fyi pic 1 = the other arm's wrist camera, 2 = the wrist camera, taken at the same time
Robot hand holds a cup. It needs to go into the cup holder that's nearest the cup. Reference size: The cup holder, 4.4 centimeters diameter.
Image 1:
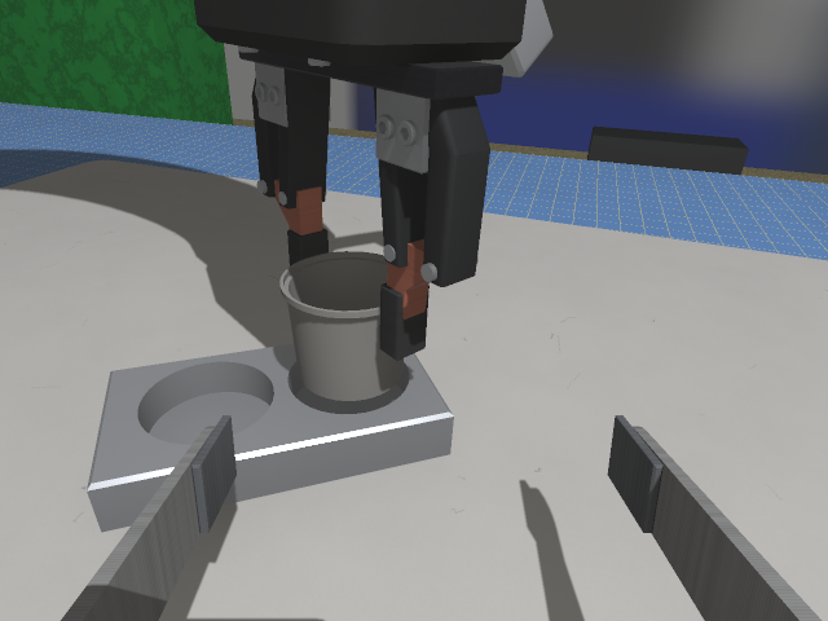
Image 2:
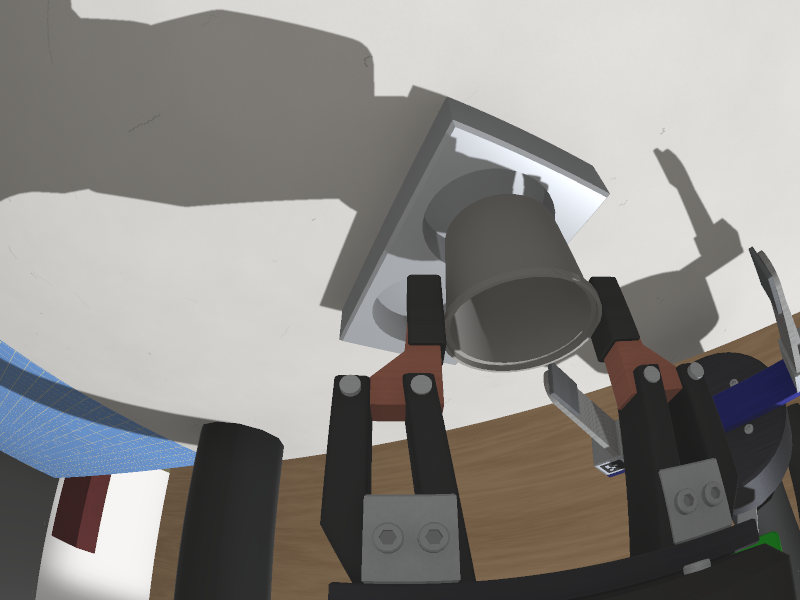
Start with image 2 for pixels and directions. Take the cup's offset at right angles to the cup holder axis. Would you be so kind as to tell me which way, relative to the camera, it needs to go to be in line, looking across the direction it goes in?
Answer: Toward the camera
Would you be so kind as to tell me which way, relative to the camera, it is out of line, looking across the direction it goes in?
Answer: Away from the camera
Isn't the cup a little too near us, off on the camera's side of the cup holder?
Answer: No
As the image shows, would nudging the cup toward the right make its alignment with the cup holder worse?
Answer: Yes
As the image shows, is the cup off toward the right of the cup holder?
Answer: Yes
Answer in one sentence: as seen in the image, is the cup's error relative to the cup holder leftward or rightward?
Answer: Its error is rightward.
